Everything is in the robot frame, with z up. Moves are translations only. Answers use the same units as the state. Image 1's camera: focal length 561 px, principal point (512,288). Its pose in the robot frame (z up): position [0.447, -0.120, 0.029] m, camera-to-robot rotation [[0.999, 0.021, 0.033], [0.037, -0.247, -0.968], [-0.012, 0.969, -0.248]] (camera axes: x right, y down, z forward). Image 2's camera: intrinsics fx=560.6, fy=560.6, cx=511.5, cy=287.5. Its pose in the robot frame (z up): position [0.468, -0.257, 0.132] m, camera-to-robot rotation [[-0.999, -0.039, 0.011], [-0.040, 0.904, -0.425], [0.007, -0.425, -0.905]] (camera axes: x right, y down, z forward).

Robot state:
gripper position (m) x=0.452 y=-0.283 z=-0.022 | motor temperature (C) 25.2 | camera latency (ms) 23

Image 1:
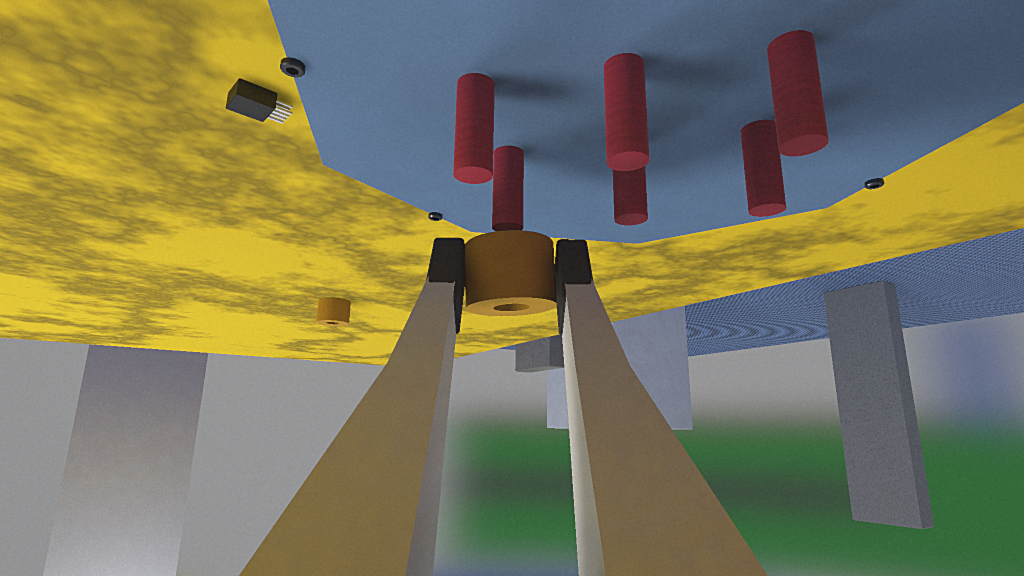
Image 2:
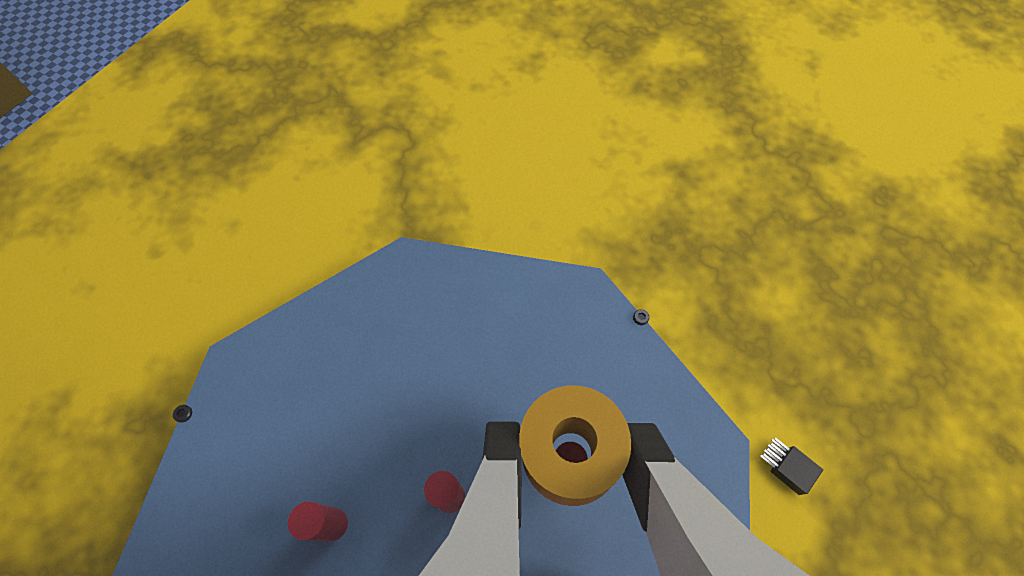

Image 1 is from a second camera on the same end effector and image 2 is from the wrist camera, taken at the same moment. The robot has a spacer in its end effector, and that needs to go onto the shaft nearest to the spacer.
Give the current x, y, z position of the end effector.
x=0.452 y=-0.283 z=-0.022
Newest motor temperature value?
25.2 C
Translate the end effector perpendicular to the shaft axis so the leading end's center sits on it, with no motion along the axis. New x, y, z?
x=0.452 y=-0.282 z=-0.022
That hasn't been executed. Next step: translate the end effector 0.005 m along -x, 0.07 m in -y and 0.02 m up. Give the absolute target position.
x=0.447 y=-0.353 z=-0.002
